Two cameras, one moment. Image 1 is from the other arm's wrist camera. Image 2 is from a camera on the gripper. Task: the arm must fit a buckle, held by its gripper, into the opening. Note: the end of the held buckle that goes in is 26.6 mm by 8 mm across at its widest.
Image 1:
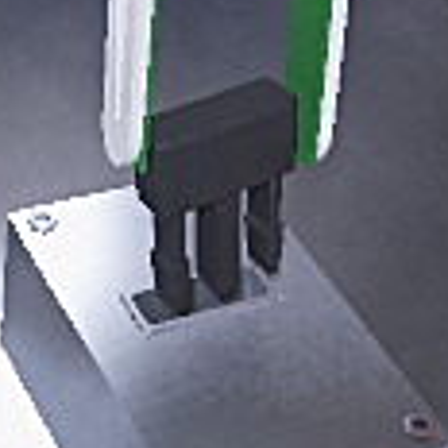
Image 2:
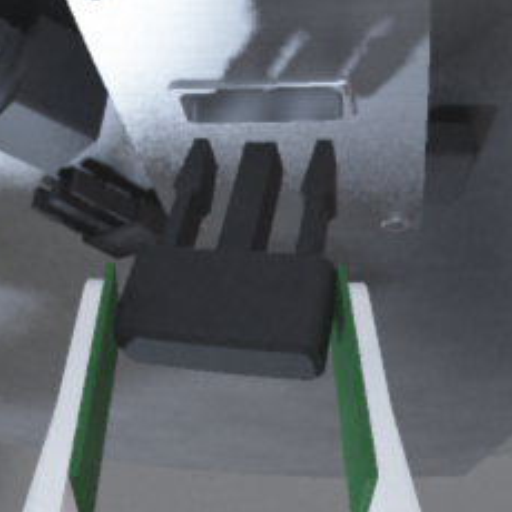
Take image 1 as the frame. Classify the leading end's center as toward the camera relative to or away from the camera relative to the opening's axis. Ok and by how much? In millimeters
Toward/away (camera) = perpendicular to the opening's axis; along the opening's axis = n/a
toward, 3.0 mm
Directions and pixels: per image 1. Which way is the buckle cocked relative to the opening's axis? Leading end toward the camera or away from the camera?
toward
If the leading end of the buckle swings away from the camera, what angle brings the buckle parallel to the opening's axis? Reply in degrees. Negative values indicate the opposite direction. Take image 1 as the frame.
4
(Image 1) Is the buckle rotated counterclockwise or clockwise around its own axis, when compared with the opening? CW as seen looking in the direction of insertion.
counterclockwise
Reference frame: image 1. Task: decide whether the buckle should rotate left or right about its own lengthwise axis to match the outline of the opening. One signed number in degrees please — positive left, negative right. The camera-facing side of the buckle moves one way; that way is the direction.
5
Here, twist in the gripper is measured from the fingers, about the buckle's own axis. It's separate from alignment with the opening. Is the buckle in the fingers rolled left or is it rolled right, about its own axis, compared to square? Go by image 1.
right
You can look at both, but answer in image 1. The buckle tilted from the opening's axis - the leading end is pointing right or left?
right
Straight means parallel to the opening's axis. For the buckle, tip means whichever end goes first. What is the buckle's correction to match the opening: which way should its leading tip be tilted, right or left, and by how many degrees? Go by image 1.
Left, 10 degrees
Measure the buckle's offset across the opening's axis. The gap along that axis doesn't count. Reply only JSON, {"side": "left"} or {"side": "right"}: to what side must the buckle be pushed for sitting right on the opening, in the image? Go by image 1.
{"side": "left"}
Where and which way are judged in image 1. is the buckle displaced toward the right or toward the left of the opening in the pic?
toward the right
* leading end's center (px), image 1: (218, 282)
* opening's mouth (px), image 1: (201, 294)
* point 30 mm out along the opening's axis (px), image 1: (224, 178)
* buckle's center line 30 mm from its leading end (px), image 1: (216, 152)
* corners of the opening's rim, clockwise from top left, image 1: (128, 294), (250, 263), (272, 293), (148, 326)
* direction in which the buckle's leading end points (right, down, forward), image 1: [0.02, 0.79, 0.61]
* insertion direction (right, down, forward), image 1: [-0.14, 0.73, 0.67]
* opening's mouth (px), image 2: (261, 107)
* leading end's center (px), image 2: (265, 154)
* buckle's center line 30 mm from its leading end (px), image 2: (227, 304)
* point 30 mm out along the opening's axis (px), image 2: (248, 267)
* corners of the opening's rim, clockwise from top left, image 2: (177, 93), (341, 88), (344, 120), (187, 123)
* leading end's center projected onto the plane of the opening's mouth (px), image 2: (268, 120)
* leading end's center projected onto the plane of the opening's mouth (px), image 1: (213, 307)
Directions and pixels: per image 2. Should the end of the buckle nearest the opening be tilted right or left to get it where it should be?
left
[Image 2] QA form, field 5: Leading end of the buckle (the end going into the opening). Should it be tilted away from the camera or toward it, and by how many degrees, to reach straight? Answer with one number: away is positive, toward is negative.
-8°
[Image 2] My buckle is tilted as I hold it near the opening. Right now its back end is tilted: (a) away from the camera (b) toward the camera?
b
